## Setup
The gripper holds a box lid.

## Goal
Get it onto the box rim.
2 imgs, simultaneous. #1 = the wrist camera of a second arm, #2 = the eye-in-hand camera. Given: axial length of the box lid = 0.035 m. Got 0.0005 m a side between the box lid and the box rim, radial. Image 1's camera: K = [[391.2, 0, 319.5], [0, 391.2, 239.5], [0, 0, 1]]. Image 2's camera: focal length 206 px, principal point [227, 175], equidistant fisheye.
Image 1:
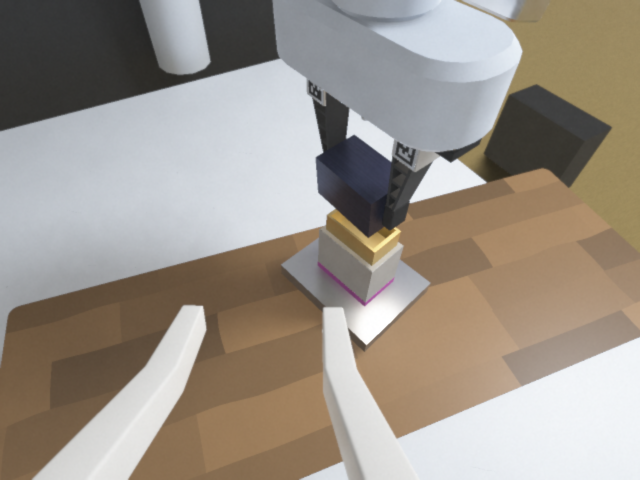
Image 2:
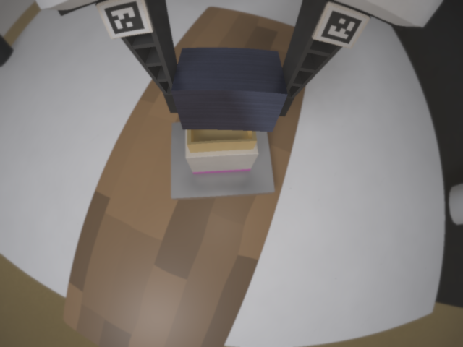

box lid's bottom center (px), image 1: [360, 202]
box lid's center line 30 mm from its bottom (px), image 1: [361, 172]
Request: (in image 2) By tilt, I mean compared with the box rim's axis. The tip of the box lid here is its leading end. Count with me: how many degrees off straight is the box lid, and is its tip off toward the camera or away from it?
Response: 5 degrees, toward the camera.
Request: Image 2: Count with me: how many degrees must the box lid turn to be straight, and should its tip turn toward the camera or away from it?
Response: 5 degrees, away from the camera.
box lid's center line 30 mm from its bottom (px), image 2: [229, 73]
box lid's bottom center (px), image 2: [228, 107]
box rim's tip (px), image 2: [220, 123]
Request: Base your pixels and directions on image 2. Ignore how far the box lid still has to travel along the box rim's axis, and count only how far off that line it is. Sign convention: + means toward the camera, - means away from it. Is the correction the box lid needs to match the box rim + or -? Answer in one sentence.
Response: The correction is +.
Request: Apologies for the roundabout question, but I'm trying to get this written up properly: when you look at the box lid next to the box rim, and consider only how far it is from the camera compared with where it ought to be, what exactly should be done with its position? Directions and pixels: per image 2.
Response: Move it closer to the camera
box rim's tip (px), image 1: [363, 222]
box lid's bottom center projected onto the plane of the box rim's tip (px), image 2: [227, 122]
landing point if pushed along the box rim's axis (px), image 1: [357, 220]
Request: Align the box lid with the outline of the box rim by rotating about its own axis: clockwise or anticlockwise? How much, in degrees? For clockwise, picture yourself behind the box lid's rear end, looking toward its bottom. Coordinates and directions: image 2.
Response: anticlockwise, 5°
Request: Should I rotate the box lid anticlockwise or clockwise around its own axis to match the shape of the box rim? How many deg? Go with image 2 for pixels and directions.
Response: anticlockwise, 5°
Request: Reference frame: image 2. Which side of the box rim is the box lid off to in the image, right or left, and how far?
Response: Right, 4.4 mm
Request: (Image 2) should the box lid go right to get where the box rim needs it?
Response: no
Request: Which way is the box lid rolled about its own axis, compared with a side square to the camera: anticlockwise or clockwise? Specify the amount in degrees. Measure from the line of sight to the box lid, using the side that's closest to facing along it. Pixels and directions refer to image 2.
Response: anticlockwise, 1°
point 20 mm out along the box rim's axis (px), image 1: [366, 204]
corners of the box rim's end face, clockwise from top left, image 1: [326, 214], [352, 196], [400, 231], [374, 252]
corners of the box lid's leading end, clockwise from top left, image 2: [189, 88], [267, 90], [272, 132], [182, 129]
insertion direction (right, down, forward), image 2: [-0.03, 0.24, 0.97]
